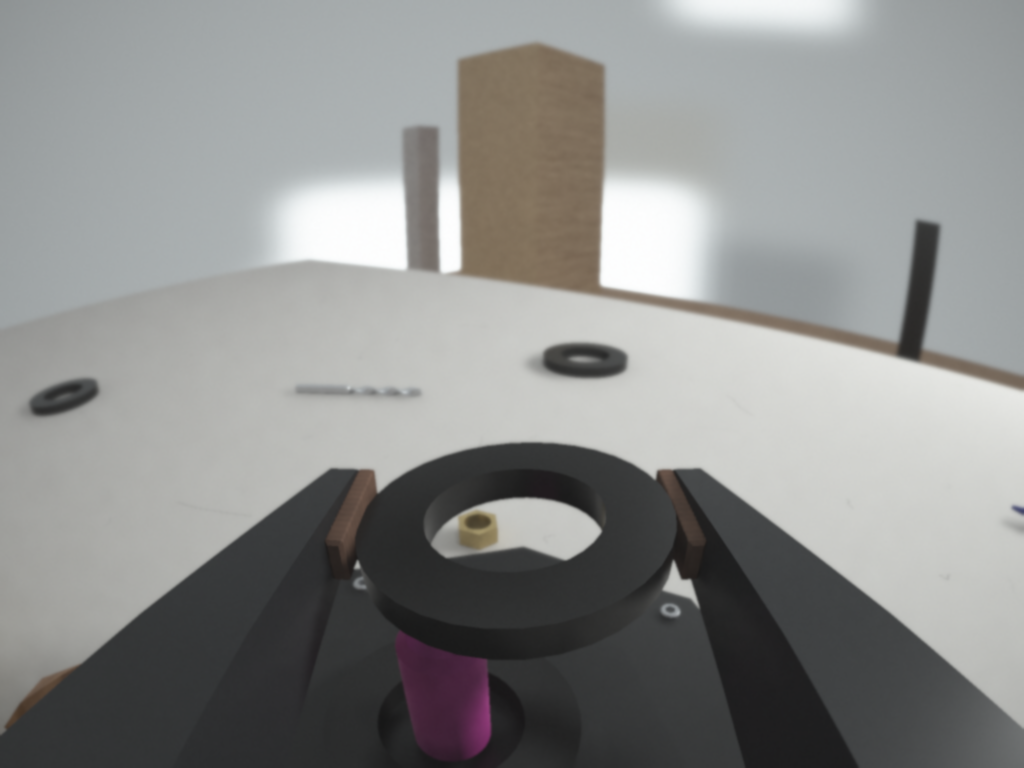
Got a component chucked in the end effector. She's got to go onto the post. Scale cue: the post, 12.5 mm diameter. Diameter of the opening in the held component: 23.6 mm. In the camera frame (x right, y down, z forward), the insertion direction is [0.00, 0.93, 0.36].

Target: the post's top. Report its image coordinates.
(439, 634)
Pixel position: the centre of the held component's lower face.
(516, 545)
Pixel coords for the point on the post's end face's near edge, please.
(438, 659)
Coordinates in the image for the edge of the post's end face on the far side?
(439, 610)
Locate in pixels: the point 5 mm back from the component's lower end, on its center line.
(514, 514)
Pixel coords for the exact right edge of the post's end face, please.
(473, 632)
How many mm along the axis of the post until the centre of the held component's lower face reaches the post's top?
10.4 mm
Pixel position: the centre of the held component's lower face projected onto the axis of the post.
(432, 577)
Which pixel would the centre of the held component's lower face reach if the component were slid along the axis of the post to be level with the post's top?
(516, 601)
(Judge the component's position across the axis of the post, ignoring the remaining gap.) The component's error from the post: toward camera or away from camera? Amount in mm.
Away from camera, 6.0 mm.
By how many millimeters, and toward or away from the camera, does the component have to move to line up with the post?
6.0 mm toward the camera.
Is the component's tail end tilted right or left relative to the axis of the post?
left
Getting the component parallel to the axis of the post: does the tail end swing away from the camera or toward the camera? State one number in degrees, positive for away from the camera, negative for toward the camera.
0
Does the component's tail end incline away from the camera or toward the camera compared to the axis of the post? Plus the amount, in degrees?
0°
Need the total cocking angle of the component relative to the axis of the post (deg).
4°
